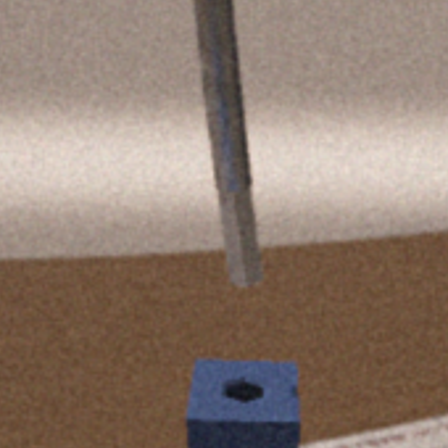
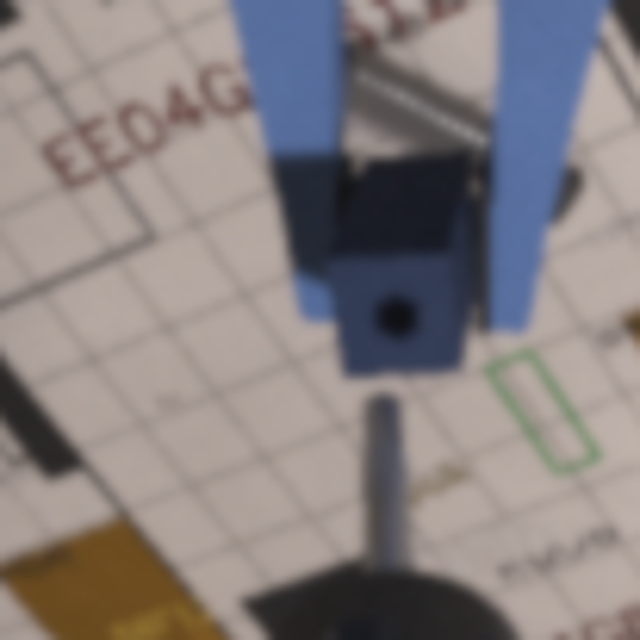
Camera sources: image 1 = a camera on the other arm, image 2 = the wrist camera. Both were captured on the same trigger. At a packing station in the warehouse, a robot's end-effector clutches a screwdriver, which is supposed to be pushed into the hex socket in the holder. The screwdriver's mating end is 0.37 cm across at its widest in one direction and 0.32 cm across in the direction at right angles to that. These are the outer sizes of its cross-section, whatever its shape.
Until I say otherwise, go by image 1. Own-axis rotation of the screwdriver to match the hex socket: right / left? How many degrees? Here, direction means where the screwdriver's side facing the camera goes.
Hard to tell from this view: somewhere between 21° left and 11° right. A closer look or another angle would help.
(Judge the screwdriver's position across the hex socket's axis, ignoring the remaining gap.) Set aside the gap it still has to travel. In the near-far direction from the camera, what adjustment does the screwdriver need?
Move it nearer the camera.
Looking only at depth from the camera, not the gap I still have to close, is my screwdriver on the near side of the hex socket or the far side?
It's on the far side.
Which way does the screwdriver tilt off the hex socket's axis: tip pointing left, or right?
right
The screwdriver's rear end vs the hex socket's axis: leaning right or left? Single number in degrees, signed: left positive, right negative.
7
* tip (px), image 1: (247, 279)
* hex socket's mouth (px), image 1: (244, 389)
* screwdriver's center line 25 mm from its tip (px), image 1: (216, 30)
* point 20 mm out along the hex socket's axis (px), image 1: (243, 205)
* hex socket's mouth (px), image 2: (394, 317)
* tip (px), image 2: (382, 408)
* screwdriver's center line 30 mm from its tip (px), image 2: (391, 597)
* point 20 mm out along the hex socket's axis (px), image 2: (367, 419)
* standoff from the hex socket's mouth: 10.7 mm
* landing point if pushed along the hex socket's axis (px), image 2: (396, 354)
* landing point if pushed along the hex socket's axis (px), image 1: (248, 371)
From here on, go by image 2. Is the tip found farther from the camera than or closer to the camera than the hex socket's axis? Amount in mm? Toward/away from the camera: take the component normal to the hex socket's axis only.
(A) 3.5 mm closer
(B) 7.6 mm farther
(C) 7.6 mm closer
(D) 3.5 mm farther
D
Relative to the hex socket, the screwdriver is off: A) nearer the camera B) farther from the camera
B
